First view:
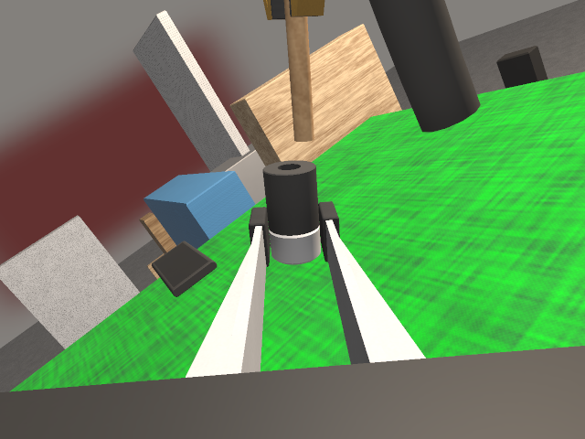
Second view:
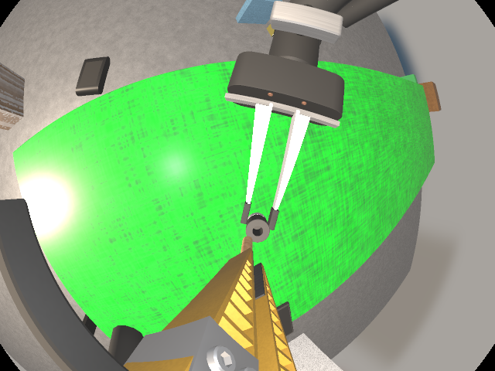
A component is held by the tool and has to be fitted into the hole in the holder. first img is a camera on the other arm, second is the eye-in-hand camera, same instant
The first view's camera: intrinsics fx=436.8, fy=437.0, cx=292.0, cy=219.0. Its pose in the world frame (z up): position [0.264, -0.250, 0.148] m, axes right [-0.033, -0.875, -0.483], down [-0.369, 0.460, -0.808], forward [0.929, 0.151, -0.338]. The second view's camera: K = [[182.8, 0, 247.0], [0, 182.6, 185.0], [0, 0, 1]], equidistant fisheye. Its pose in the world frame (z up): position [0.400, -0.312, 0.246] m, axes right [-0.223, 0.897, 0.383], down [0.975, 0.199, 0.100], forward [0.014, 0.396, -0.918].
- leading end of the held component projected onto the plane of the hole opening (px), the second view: (247, 237)
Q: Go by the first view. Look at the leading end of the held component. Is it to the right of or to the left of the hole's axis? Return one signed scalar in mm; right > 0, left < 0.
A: 7.2
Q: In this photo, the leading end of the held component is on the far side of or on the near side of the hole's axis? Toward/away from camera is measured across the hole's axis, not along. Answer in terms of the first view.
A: far side
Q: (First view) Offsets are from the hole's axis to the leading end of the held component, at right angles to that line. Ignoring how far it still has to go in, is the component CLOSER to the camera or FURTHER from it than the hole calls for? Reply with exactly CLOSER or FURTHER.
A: FURTHER
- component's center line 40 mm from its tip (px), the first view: (297, 38)
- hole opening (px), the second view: (257, 231)
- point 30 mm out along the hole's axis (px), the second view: (259, 241)
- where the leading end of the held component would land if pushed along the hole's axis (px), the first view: (305, 160)
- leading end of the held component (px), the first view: (304, 139)
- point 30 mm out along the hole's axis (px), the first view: (283, 92)
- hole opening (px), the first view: (289, 166)
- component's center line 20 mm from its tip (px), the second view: (247, 248)
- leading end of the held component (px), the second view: (247, 240)
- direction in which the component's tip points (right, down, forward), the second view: [0.02, -0.01, 1.00]
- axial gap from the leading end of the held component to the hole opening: 9.2 mm
